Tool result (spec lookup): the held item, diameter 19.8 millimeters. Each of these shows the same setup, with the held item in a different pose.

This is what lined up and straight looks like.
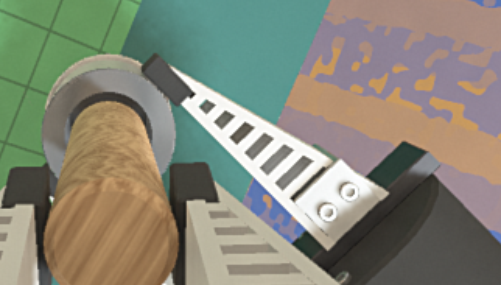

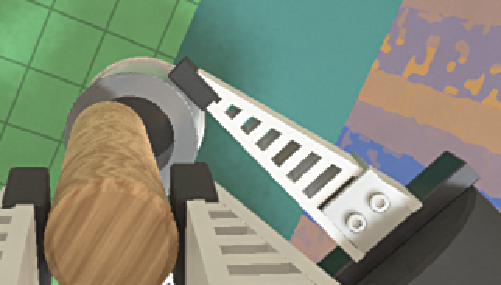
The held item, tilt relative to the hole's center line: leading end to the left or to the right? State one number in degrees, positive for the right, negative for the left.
-7
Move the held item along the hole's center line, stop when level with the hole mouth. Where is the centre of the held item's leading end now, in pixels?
(110, 135)

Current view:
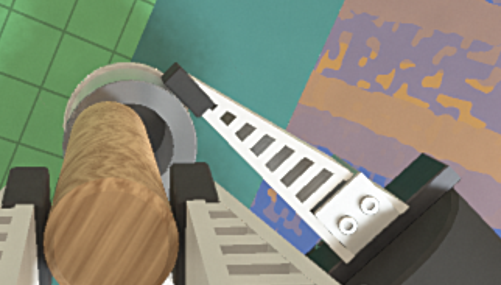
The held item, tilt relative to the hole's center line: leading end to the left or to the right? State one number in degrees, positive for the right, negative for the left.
0
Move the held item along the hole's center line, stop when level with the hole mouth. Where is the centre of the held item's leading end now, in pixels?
(108, 135)

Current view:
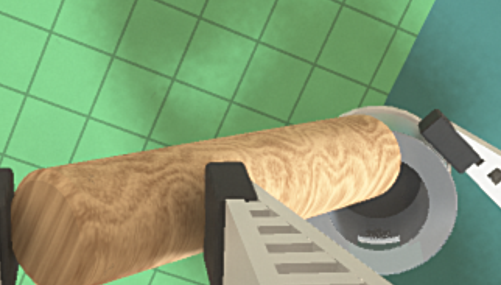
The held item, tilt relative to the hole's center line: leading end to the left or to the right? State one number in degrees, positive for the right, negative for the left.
28
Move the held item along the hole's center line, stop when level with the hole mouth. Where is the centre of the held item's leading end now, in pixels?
(363, 151)

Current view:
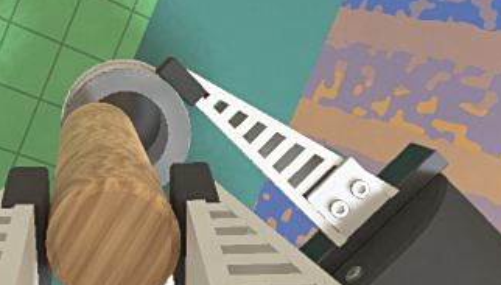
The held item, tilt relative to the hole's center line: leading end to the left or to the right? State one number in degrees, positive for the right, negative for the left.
-2
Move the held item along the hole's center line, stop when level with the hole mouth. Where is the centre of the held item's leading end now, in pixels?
(98, 134)

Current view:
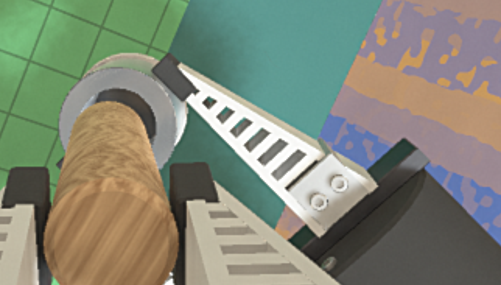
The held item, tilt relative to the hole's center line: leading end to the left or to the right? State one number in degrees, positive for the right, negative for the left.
-8
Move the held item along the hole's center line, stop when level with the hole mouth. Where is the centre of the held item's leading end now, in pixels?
(121, 120)

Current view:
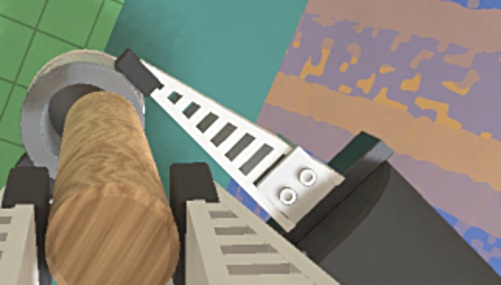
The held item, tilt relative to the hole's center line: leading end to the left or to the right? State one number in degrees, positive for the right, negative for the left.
-1
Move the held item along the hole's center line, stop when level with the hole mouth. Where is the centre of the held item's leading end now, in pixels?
(102, 117)
